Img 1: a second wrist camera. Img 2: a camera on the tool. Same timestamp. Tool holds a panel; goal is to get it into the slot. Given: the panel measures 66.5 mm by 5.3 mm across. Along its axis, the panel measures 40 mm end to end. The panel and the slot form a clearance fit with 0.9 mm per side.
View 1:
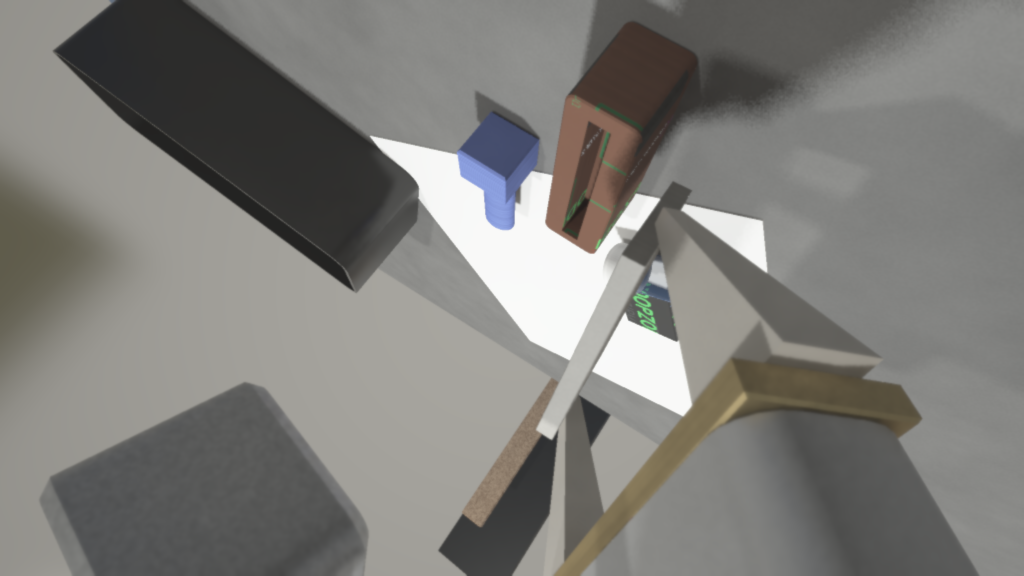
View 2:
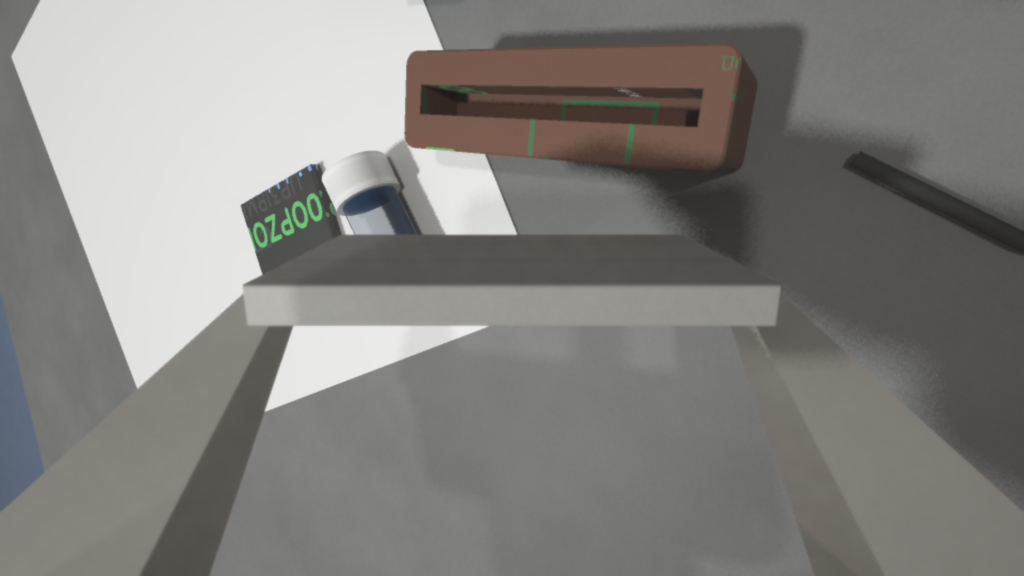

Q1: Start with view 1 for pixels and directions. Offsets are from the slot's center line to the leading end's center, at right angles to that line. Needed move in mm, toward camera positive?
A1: -9.2 mm
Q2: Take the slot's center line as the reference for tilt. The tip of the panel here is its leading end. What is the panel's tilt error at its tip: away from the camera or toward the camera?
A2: The tip is off by 29.7° away from the camera.
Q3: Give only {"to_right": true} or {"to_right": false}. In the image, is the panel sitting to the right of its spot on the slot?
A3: {"to_right": true}
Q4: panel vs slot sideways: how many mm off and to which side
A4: 28.5 mm, right
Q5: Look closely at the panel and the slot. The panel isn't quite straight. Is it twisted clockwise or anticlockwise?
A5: anticlockwise
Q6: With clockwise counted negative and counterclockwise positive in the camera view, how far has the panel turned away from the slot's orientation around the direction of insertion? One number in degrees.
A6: +4.4°
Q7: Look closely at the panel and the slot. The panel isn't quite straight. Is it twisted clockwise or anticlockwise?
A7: anticlockwise
